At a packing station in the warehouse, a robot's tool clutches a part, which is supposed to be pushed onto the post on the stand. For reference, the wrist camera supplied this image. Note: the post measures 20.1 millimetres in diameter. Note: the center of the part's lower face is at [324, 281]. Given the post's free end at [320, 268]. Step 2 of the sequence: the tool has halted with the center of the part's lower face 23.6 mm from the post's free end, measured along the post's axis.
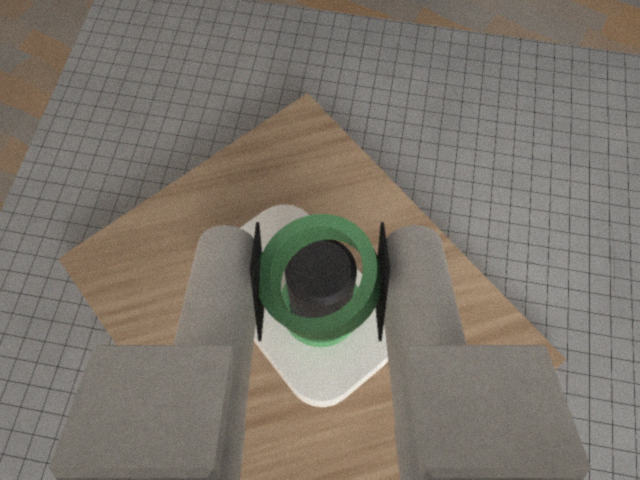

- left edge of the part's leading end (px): [268, 285]
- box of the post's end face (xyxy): [290, 240, 351, 297]
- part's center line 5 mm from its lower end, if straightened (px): [324, 274]
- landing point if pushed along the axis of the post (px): [323, 309]

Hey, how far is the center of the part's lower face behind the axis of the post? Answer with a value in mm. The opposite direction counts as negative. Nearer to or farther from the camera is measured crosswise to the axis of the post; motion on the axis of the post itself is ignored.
-11.5

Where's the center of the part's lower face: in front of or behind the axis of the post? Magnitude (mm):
11.5 mm in front

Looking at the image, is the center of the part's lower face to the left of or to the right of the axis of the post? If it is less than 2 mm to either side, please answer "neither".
neither

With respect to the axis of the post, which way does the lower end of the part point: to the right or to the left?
right

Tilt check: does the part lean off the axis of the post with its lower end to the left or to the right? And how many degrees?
15° right
